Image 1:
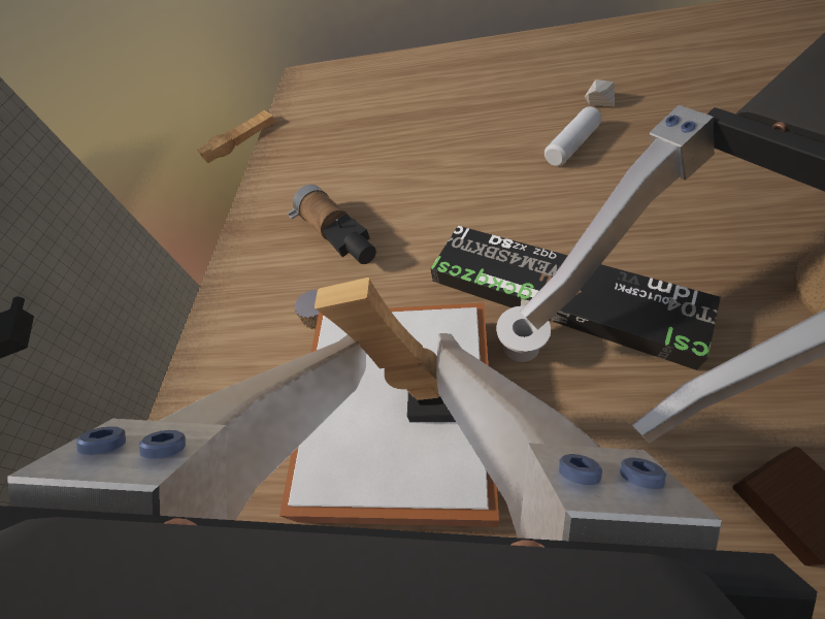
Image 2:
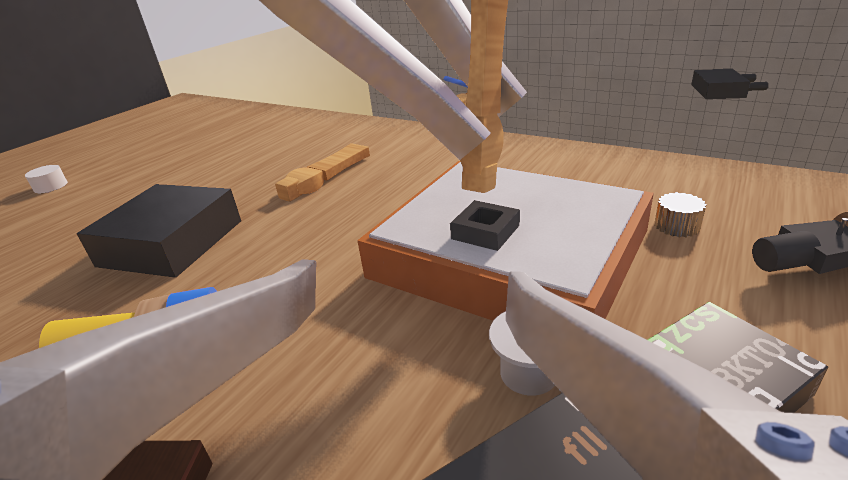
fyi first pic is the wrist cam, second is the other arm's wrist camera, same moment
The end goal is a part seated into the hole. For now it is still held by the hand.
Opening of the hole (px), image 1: [431, 392]
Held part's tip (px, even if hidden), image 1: [428, 386]
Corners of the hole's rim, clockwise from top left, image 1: [419, 380], [444, 380], [444, 404], [418, 404]
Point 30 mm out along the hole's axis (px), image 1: [422, 362]
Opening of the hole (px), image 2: [485, 215]
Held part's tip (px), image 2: [478, 188]
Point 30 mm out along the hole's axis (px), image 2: [483, 148]
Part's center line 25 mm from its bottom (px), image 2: [482, 126]
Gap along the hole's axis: 12.2 mm
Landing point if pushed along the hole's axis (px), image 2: [479, 214]
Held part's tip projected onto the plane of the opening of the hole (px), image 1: [431, 397]
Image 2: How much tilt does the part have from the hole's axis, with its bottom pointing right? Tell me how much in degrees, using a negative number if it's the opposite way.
-5.3
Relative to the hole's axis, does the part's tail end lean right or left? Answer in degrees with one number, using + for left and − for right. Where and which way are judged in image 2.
-5.3
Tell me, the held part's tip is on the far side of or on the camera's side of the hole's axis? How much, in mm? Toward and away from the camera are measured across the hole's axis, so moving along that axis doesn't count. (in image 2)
1.2 mm to the far side
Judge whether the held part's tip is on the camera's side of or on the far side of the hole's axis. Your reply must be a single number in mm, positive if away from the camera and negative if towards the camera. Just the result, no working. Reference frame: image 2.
1.2
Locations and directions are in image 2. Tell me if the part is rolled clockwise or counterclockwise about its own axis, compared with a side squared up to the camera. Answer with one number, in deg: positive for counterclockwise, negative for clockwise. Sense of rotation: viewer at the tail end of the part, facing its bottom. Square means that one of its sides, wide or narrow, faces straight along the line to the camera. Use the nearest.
-26.1
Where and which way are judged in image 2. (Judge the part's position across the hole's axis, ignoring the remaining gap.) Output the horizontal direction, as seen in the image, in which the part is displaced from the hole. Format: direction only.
left
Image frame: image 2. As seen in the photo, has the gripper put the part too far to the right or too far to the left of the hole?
It has put it too far to the left.
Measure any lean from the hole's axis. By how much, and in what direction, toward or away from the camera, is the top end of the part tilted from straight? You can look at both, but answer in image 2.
12.0° away from the camera
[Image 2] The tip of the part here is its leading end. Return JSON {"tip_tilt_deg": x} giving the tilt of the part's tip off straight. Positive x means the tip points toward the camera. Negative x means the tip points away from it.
{"tip_tilt_deg": 12.0}
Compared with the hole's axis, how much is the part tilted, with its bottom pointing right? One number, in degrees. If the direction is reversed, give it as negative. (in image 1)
12.7
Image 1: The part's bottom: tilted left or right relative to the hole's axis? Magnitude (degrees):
12.7 degrees right
